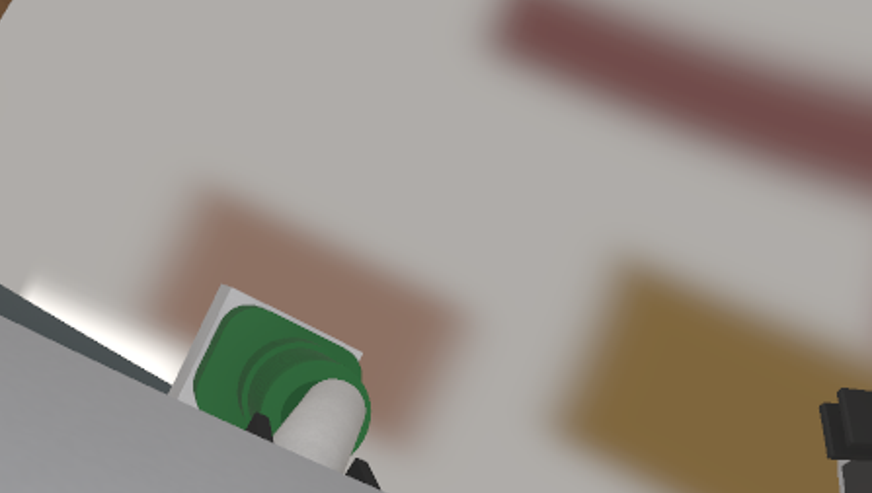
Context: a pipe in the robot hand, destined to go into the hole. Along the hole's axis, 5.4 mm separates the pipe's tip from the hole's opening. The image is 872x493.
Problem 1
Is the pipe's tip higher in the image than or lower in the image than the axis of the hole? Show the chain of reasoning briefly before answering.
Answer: Tip at (334, 409), hole at (317, 417)
Gap along the axis ≈ 5.4 mm
Pushed straight in, it lands at (329, 405)
Its miss has a component of 11.5 px up in the image
Scale that way ≈ 3.17 px/mm
Offset = 11.5 / 3.17 = 3.6 mm
=> Higher
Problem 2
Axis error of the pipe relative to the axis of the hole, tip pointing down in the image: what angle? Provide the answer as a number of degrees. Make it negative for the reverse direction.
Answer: -2
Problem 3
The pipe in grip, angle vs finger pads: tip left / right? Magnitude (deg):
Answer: Right, 19°
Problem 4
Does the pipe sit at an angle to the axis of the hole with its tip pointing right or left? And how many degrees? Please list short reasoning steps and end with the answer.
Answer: Tip at (334, 409)
30 mm back along its center line: (314, 443)
If it were straight, that would be at (368, 439)
The difference has a component of 49.9 px left
At about 3.82 px/mm, that's 49.9 / 3.82 = 13.1 mm
Its tail end leans asin(13.1 / 30) = 26° that way, so its tip points right
=> Right, 26°
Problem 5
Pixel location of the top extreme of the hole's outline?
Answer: (318, 380)
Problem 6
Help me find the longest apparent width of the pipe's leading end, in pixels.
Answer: 63 px
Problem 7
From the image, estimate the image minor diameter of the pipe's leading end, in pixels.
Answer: 59 px
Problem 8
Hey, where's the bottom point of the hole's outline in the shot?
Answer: (315, 452)
